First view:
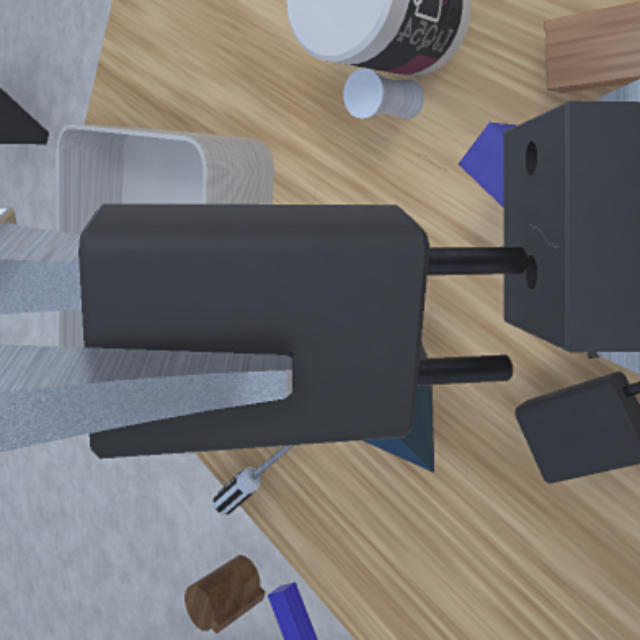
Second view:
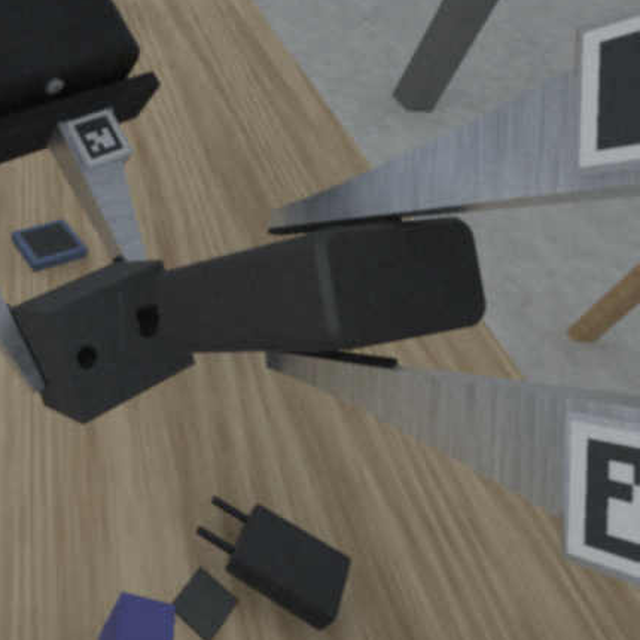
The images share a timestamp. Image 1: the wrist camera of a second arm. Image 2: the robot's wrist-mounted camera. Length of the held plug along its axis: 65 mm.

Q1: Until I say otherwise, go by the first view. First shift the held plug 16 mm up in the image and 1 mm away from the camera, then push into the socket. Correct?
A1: No. Swing the held plug's rear end 8° away from the camera, pivoting on its tip. Turn it 16° counterclockwise, as seen from its rear end. Then make that move, and guide it straight in.

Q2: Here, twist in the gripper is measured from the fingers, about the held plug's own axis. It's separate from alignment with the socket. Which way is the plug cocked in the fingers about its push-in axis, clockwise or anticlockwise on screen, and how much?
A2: anticlockwise, 7°

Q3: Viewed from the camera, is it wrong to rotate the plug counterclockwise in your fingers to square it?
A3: Yes
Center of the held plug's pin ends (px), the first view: (515, 315)
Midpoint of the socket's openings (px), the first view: (531, 215)
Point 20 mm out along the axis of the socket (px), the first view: (412, 215)
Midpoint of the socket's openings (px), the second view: (118, 341)
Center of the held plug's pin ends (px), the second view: (174, 311)
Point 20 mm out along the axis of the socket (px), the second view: (164, 350)
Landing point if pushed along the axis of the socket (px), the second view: (167, 310)
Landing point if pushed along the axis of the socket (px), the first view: (534, 315)

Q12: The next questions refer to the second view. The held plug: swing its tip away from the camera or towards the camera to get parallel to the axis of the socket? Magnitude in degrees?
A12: Towards, 4°

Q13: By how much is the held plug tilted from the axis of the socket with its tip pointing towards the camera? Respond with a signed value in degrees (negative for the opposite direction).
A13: -4
